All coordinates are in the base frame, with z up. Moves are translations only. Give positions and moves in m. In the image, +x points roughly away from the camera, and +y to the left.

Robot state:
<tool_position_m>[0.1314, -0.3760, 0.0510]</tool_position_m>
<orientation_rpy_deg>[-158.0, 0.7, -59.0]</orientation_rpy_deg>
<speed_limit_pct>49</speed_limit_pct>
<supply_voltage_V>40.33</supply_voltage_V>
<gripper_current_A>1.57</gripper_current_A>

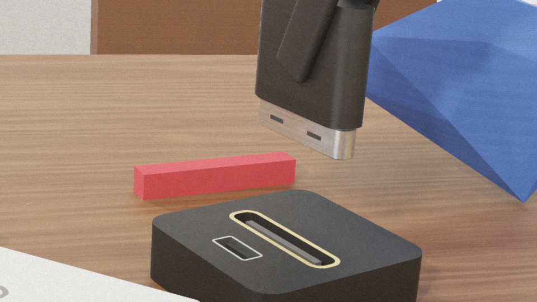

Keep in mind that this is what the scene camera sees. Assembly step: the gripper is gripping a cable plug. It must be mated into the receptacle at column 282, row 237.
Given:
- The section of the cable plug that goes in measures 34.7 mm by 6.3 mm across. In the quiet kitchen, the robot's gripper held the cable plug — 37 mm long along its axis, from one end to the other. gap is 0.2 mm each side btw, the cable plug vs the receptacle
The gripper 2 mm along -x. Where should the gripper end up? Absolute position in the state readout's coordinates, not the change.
[0.1294, -0.3760, 0.0510]
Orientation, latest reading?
[-158.0, 0.7, -59.0]
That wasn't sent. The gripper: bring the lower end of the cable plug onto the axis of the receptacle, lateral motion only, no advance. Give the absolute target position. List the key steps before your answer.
Now at [0.1314, -0.3760, 0.0510]
Move by [-0.0212, 0.0063, 0.0000]
x: 0.1314 - 0.0212 = 0.1102
y: -0.3760 + 0.0063 = -0.3697
z: 0.0510 + 0.0000 = 0.0510
Final answer: [0.1102, -0.3697, 0.0510]
